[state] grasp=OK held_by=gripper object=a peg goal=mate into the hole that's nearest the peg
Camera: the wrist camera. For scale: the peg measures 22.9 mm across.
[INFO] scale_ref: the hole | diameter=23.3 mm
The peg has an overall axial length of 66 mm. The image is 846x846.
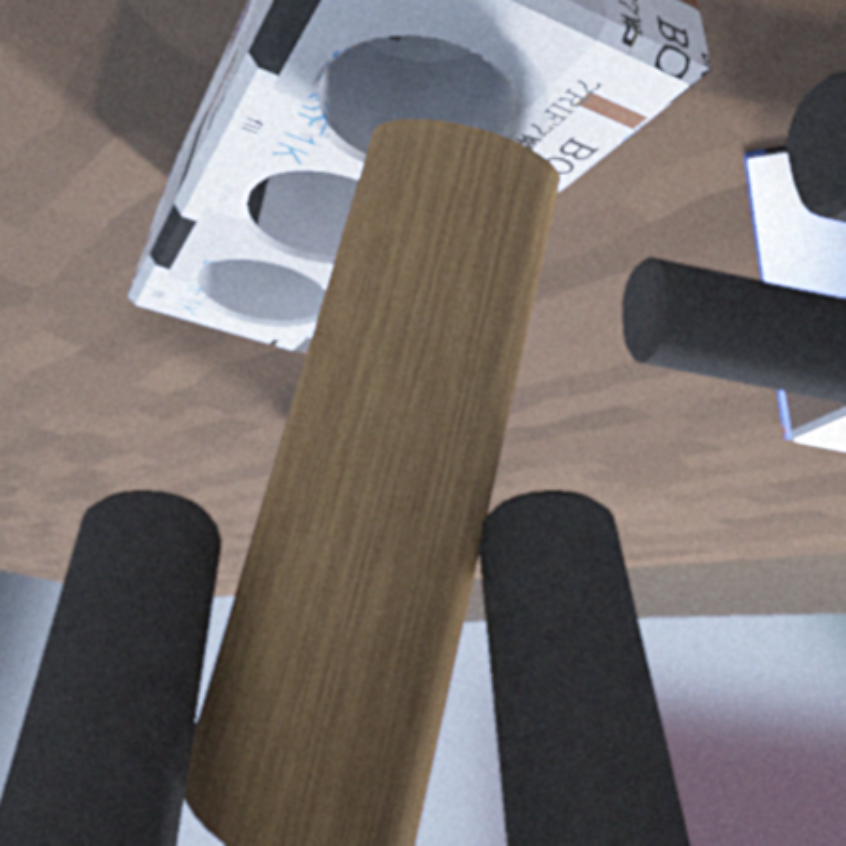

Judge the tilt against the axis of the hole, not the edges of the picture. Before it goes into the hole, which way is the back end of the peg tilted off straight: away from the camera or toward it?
The back end is tilted 19° away from the camera.

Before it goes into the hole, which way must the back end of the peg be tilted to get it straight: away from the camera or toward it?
The back end must be tilted 19° toward the camera.

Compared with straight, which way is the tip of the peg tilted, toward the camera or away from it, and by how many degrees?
Toward the camera, 19°

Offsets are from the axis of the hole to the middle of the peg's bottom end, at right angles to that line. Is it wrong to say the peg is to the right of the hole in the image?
No

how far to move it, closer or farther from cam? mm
closer, 3.0 mm

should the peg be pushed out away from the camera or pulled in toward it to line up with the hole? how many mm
pulled in toward the camera, 3.0 mm

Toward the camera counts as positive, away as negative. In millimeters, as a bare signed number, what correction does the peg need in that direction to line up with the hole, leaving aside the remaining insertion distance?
3.0

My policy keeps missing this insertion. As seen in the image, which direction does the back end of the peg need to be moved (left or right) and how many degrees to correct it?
Right, 10 degrees

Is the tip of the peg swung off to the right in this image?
Yes.
